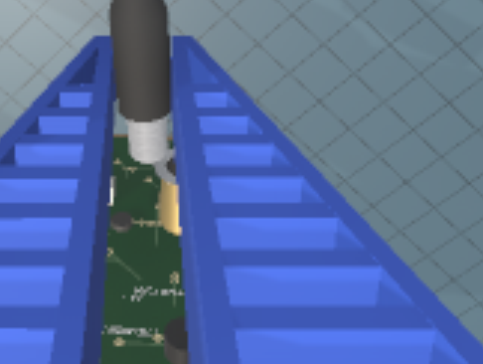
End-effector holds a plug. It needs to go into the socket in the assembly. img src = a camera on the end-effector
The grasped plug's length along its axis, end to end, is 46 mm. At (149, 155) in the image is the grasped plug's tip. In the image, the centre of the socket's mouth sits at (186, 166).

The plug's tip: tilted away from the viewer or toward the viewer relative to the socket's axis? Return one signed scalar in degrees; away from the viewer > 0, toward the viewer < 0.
+3.3
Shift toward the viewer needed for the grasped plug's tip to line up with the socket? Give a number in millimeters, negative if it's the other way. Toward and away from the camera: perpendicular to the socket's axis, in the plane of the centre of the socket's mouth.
+2
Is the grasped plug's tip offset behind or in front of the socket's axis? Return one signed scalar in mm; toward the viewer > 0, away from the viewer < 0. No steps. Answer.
-2
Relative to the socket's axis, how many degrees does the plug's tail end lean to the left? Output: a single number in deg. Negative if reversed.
+4.2
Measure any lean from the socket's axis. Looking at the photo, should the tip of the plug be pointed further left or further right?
It should be pointed further left.
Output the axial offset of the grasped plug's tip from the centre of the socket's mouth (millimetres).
1 mm
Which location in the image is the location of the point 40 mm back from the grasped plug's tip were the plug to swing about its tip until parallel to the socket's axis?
(151, 1)
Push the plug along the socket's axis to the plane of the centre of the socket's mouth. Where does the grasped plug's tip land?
(149, 160)
